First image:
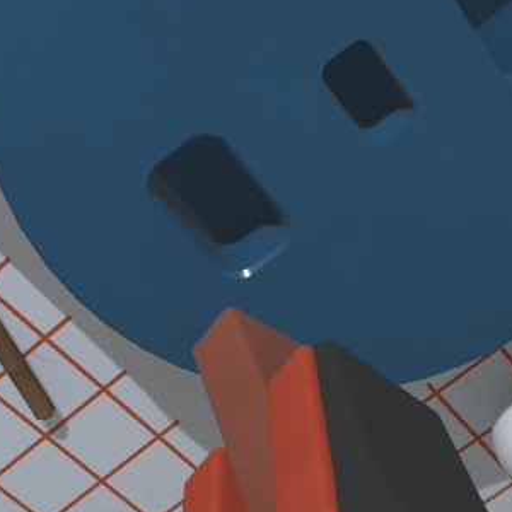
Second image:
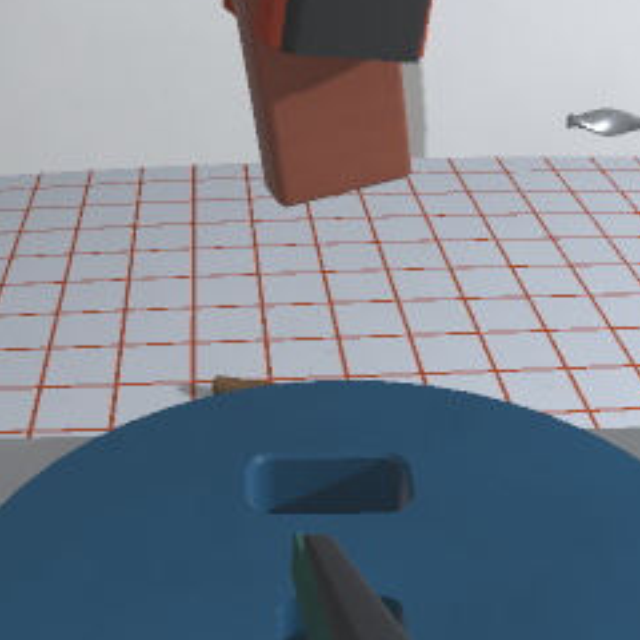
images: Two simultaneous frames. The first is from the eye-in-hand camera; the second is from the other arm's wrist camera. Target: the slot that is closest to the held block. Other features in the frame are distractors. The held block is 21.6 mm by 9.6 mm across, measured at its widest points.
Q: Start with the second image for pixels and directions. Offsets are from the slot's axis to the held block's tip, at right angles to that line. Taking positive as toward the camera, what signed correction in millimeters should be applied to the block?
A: -1.0 mm

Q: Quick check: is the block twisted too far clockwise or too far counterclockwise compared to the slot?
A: counterclockwise

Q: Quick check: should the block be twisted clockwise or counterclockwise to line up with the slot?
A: clockwise

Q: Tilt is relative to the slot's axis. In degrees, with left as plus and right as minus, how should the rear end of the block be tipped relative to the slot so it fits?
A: -7°

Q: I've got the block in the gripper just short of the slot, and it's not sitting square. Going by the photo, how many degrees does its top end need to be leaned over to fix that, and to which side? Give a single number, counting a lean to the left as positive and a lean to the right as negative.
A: -7°

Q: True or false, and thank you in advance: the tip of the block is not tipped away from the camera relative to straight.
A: False

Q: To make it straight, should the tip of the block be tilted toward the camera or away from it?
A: The tip should be tilted 4° toward the camera.

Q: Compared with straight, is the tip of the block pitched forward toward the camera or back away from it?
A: The tip is pitched back away from the camera.
